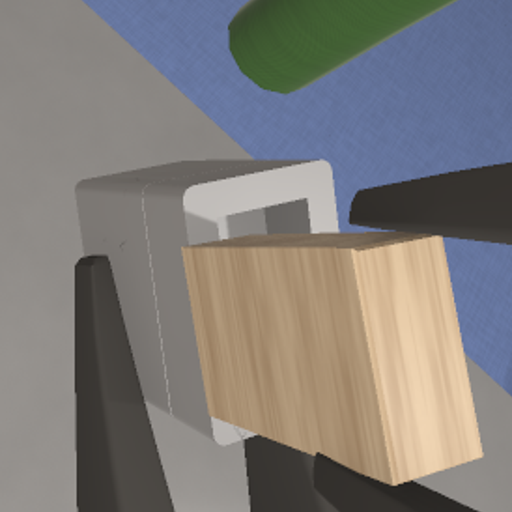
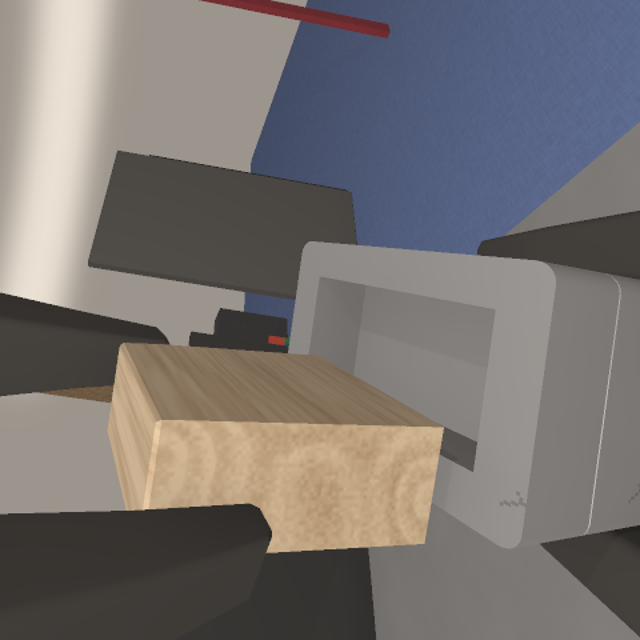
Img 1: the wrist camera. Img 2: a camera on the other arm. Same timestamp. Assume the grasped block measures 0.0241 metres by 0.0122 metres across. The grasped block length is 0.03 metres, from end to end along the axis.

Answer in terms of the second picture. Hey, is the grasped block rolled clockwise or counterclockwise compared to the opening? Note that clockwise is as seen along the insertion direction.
clockwise
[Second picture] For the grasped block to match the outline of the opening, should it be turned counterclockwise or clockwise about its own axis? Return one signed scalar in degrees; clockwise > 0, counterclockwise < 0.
-2
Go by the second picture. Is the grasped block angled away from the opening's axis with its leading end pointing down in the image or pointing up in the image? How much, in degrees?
2 degrees down
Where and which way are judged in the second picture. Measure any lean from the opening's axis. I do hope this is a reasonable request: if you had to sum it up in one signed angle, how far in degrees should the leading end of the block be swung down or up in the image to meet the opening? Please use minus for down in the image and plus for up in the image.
+2°
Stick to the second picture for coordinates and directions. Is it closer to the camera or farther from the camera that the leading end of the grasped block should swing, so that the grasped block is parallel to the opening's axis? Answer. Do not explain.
farther
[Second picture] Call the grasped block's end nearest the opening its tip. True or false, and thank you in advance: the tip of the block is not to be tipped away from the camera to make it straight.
False
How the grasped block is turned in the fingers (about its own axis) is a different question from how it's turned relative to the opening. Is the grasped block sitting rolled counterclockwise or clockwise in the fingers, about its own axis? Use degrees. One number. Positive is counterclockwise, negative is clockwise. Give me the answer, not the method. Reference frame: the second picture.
+16
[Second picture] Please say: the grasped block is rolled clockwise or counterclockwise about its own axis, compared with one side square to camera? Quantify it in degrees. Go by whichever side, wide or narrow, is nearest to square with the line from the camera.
24 degrees clockwise
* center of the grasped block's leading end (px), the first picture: (229, 322)
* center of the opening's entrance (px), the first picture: (274, 299)
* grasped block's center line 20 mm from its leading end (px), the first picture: (340, 341)
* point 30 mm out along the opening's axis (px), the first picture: (477, 352)
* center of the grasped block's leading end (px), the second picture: (365, 432)
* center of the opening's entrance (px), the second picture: (380, 353)
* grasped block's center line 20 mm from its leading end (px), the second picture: (215, 429)
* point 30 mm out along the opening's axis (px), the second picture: (162, 342)
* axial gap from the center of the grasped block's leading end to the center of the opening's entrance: 1.6 mm
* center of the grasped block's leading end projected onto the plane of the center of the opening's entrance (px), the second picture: (374, 432)
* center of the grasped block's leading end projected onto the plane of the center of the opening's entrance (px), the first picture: (221, 320)
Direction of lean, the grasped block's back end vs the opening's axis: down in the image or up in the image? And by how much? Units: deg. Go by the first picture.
6 degrees up
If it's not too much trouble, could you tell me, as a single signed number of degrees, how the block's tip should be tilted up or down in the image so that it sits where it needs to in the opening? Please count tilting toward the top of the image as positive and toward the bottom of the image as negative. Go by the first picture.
+6°
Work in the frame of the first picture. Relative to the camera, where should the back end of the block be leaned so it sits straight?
Away from the camera
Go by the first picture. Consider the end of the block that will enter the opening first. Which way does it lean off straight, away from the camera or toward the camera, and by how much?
Away from the camera, 3°
